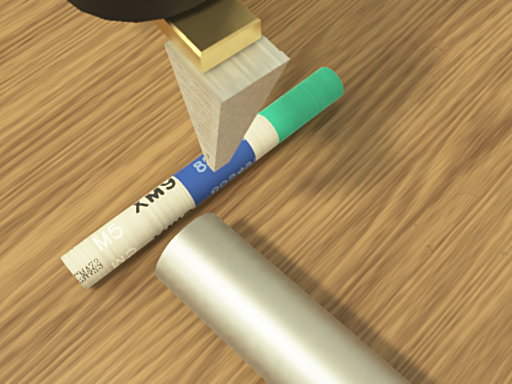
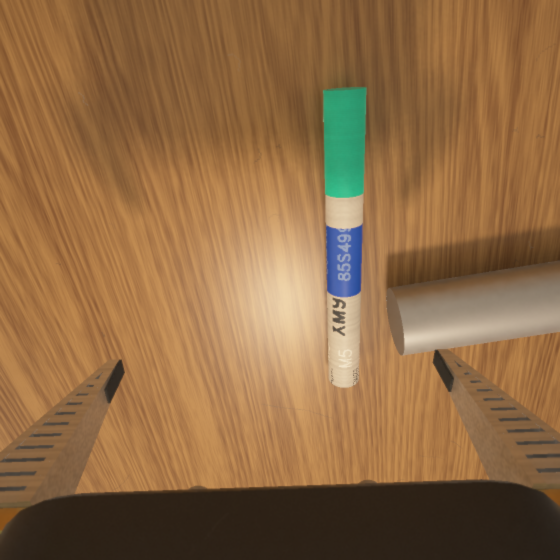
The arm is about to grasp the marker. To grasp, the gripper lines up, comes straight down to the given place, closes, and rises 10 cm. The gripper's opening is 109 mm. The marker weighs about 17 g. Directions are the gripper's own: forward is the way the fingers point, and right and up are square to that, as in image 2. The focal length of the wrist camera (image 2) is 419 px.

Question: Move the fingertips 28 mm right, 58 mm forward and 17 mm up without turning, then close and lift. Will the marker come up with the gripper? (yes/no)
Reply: yes

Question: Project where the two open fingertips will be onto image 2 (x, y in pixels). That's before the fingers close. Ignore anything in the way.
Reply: (217, 252) and (455, 245)
